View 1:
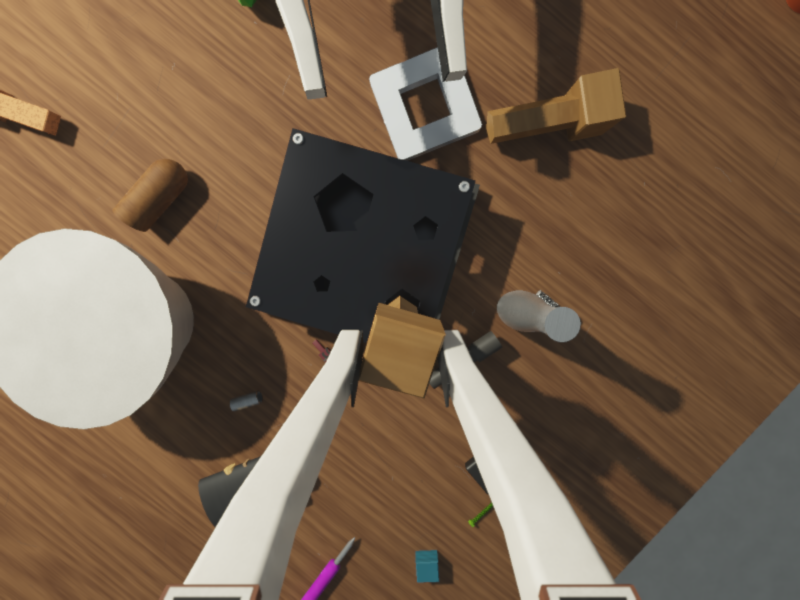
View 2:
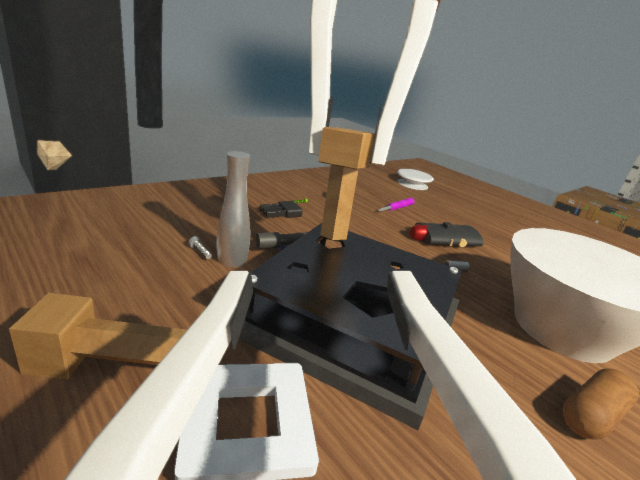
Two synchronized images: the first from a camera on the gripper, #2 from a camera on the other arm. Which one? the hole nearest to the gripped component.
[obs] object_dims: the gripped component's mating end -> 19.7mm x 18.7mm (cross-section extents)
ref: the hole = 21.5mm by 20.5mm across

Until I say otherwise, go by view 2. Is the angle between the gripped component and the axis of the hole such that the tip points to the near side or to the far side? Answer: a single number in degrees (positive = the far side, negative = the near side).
-8

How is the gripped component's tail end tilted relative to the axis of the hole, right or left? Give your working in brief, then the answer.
Tip at [333, 235]
50 mm back along its center line: [344, 169]
If it were straight, that would be at [346, 171]
The difference has a component of 2.2 px left
At about 1.43 px/mm, that's 2.2 / 1.43 = 1.5 mm
Its tail end leans asin(1.5 / 50) = 2° that way, so its tip points right
Final answer: Left

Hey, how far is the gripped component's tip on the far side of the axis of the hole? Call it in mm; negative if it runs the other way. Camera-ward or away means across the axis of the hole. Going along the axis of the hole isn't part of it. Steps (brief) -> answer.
Tip at [333, 235], hole at [331, 241]
Gap along the axis ≈ 3.7 mm
Pushed straight in, it lands at [333, 240]
Its miss has a component of 1.5 px to the far side
Scale that way ≈ 0.59 px/mm
Offset = 1.5 / 0.59 = 2.5 mm
Final answer: +2.5

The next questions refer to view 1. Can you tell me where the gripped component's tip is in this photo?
[400, 312]

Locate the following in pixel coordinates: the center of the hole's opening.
[402, 308]

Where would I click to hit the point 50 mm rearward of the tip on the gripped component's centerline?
[400, 338]

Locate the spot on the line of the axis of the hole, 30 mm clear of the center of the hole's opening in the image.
[400, 312]

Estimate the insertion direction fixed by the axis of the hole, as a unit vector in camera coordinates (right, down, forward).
[0.04, -0.07, 1.00]

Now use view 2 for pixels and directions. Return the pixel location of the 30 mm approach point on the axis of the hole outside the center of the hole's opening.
[338, 204]

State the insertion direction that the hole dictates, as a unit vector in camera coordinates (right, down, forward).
[-0.15, 0.88, 0.45]

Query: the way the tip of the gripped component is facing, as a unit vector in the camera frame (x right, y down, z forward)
[-0.14, 0.94, 0.31]

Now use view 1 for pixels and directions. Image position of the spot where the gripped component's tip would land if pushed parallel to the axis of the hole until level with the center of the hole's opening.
[400, 312]

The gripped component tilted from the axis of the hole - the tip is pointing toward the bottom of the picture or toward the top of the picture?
Up
